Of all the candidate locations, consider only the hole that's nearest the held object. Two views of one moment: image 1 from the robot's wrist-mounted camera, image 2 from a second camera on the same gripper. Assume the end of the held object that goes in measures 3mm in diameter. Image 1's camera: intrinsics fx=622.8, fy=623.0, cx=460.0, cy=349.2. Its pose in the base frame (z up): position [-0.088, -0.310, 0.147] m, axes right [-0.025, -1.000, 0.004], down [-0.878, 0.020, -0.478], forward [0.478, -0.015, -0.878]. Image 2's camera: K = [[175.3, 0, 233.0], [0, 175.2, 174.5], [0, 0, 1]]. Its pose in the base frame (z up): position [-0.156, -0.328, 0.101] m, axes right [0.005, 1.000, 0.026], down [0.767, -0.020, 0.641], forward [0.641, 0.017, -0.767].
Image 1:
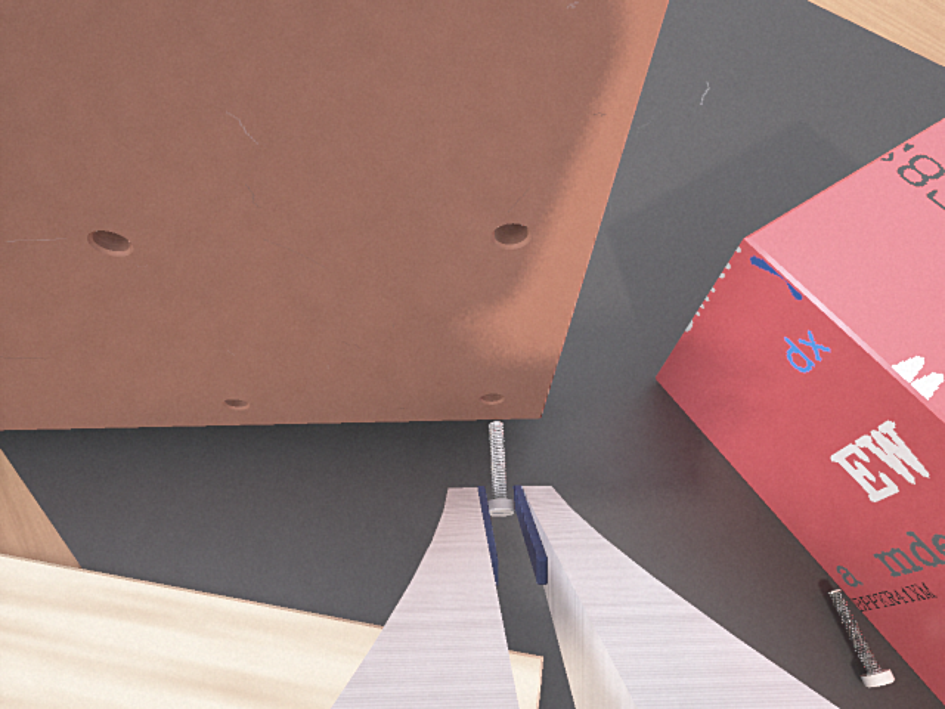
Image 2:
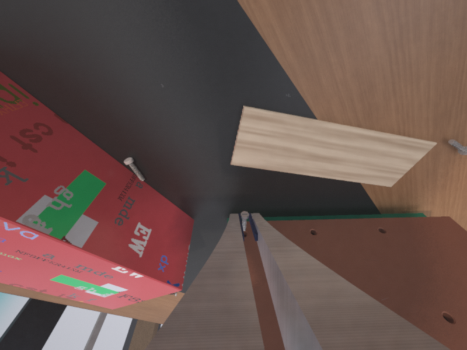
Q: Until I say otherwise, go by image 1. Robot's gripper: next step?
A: It's lined up and straight, so push it straight in.
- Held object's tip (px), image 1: [496, 424]
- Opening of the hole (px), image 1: [492, 399]
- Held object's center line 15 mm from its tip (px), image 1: [499, 495]
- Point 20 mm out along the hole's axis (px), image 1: [497, 492]
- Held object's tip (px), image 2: [243, 229]
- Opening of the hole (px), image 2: [244, 233]
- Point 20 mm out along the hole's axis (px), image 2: [245, 218]
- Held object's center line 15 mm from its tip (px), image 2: [244, 217]
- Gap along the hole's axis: 0.54 cm
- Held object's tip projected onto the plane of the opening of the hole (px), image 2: [243, 233]
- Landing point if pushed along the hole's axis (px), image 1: [494, 399]
